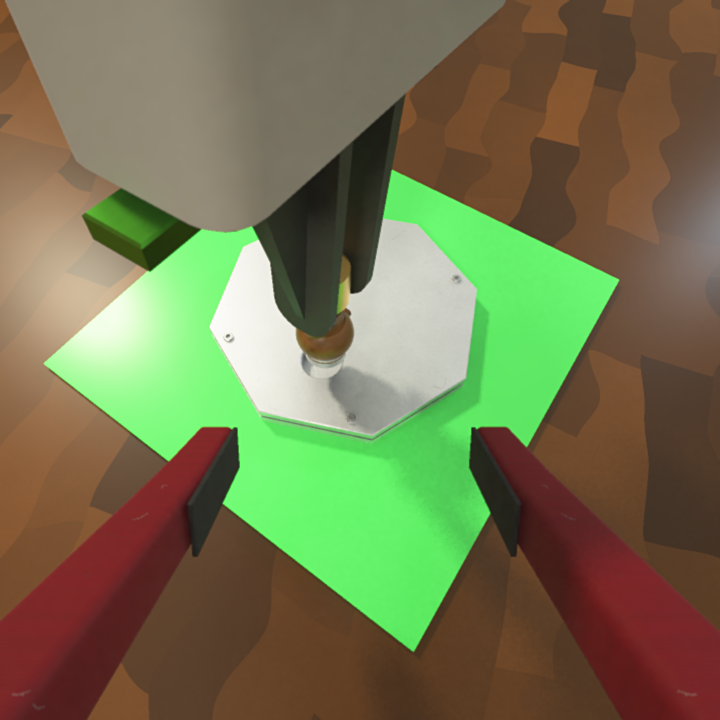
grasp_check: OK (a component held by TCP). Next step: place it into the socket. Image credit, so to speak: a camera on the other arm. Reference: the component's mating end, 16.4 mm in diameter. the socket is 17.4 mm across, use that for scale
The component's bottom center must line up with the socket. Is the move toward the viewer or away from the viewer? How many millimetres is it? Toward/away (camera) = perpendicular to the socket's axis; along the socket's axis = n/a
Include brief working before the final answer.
Bottom at [326, 351], socket at [321, 359]
Gap along the axis ≈ 12.0 mm
Pushed straight in, it lands at [327, 365]
Its miss has a component of 7.1 px toward the viewer
Scale that way ≈ 2.11 px/mm
Offset = 7.1 / 2.11 = 3.4 mm
Final answer: Away, 3.4 mm

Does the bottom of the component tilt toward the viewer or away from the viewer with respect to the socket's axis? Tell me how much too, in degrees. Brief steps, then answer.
Bottom at [326, 351]
10 mm back along its center line: [325, 337]
If it were straight, that would be at [324, 339]
The difference has a component of 2.1 px away from the viewer
At about 2.27 px/mm, that's 2.1 / 2.27 = 0.9 mm
Its upper end leans asin(0.9 / 10) = 5° that way, so its bottom points toward the viewer
Final answer: Toward, 5°

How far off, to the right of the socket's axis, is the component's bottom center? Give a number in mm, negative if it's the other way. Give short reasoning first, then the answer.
Bottom at [326, 351], socket at [321, 359]
Gap along the axis ≈ 12.0 mm
Pushed straight in, it lands at [327, 365]
Its miss has a component of 4.6 px to the right
Scale that way ≈ 2.4 px/mm
Offset = 4.6 / 2.4 = 1.9 mm
Final answer: +1.9

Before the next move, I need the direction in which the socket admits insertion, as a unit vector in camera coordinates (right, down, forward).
[-0.01, 0.48, 0.88]

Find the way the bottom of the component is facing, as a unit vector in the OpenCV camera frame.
[-0.02, 0.56, 0.83]
